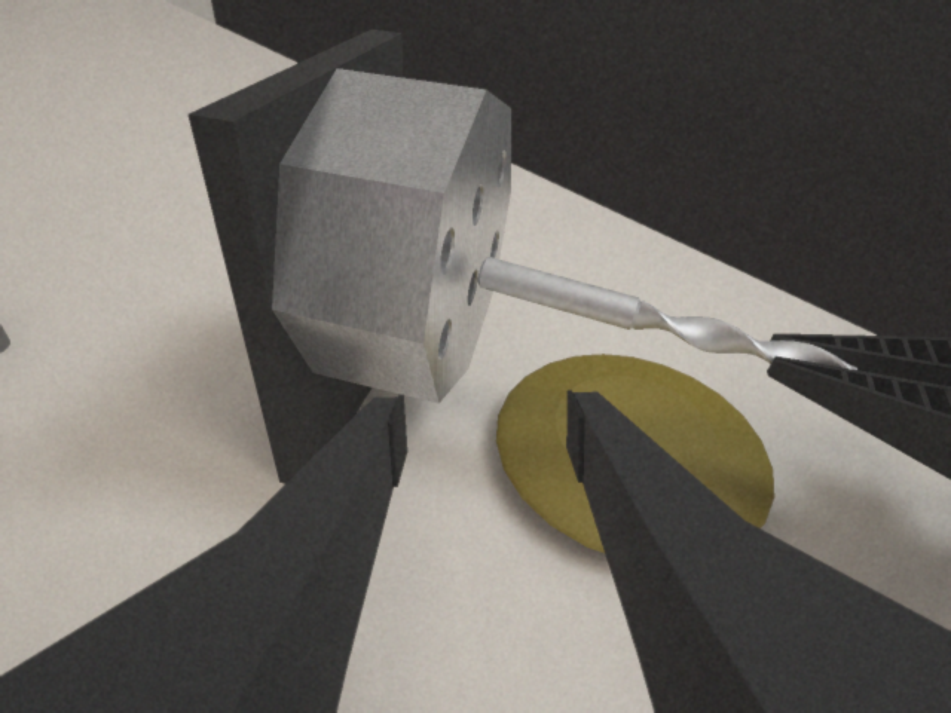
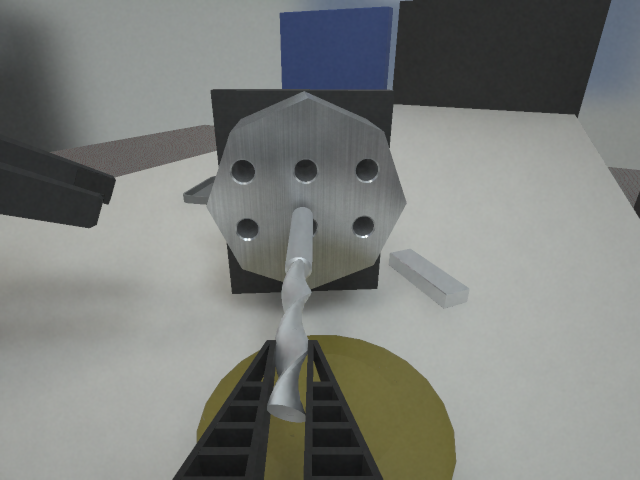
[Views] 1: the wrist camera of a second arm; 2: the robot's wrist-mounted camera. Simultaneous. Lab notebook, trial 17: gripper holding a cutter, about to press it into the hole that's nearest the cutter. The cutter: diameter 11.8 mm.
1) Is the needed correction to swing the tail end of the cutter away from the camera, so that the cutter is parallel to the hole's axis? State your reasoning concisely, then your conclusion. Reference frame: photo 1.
If it were straight, the cutter would be seen about 79° from end-on
It's seen about 77° from end-on
Its tail end leans 79 - 77 = 2° toward the camera, so its leading end points away from the camera
So: Yes
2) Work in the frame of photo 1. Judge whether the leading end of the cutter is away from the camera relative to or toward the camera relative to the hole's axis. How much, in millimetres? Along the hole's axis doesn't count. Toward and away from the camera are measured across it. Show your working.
Photo 1: leading end at (482,271), hole at (472,287)
Photo 2: leading end at (302,215), hole at (306,228)
Let g be the gap along the axis, d the offset away from photo 1's camera, and s the offset downward in photo 1
s ≈ -6.6 mm
In photo 1 it looks 2.3 mm out along the axis: 0.98 g + 0.2 d = 2.3
In photo 2 it looks -1.3 mm across the axis (right is positive): 0.78 d - 0.62 s = -1.3
Solving: g = 3.8 mm, d = -6.9 mm
So: Toward, 6.9 mm
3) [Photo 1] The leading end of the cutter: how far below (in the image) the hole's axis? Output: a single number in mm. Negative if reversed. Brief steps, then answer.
Leading end at (482,271), hole at (472,287)
Gap along the axis ≈ 3.8 mm
Pushed straight in, it lands at (472,269)
Its miss has a component of 17.6 px up in the image
Scale that way ≈ 2.66 px/mm
Offset = 17.6 / 2.66 = 6.6 mm
So: -6.6
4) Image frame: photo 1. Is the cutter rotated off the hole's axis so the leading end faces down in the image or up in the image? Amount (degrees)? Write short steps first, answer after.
Leading end at (482,271)
50 mm back along its center line: (614,308)
If it were straight, that would be at (617,298)
The difference has a component of 10.4 px down in the image
At about 2.84 px/mm, that's 10.4 / 2.84 = 3.7 mm
Its tail end leans asin(3.7 / 50) = 4° that way, so its leading end points up in the image
So: Up, 4°
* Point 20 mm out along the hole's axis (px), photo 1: (523,298)
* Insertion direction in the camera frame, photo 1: [-0.96, -0.22, 0.18]
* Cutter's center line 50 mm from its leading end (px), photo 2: (299,261)
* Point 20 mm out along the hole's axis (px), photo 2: (307,242)
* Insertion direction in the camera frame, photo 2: [-0.08, -0.42, 0.90]
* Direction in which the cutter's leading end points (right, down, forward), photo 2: [-0.01, -0.46, 0.89]
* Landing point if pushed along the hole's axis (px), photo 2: (302,213)
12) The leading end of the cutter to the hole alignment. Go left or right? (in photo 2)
Right
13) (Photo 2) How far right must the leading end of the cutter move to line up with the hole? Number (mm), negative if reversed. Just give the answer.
1.3
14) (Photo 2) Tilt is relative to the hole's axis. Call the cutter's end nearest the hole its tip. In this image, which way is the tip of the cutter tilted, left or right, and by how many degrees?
Right, 4 degrees
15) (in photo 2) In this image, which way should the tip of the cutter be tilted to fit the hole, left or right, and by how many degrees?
Left, 4 degrees
